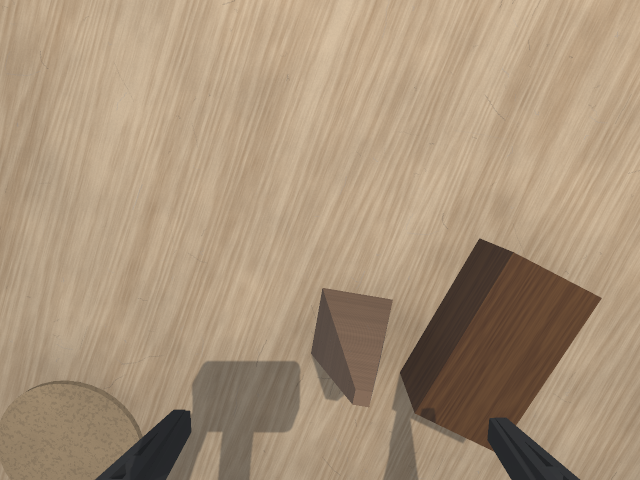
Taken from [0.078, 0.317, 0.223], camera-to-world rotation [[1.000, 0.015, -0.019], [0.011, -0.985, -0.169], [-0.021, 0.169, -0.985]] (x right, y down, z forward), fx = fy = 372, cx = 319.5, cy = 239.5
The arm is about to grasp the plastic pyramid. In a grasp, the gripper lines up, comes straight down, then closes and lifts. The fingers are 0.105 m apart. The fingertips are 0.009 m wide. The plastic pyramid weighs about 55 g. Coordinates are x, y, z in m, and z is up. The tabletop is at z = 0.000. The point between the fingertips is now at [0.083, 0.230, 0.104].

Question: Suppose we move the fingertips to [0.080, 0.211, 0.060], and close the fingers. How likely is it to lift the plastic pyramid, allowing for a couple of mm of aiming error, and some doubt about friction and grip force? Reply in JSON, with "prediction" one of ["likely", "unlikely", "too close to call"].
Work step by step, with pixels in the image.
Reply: Open fingertips: [219, 396] and [437, 401]
Their height above the table: 0.060 m
Way in: clear.
The fingers overlap it by 0.005 m from their tips.
They meet a corner or a slope.
That's too steep for friction to hold.
Answer: {"prediction": "unlikely"}
